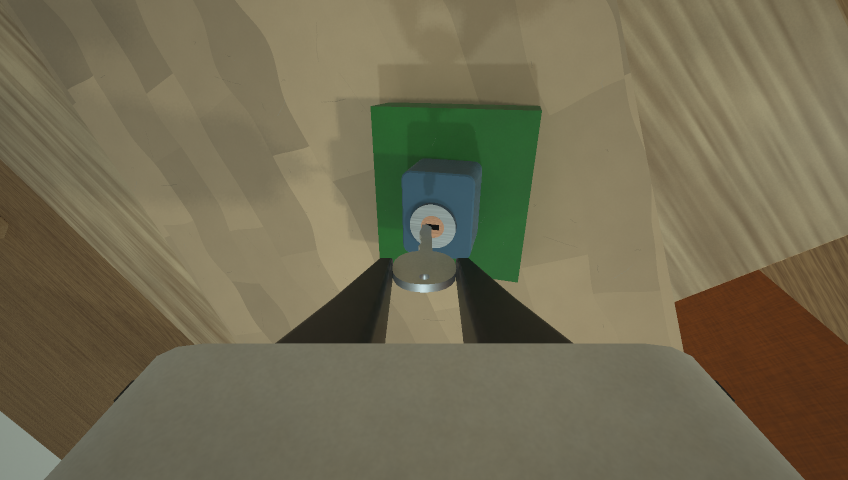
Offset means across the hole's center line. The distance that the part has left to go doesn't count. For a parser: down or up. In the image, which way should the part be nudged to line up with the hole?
down
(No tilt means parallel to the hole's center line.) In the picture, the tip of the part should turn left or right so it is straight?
right
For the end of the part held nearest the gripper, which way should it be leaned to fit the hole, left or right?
left
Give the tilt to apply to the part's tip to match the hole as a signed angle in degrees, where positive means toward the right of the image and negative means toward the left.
+15°
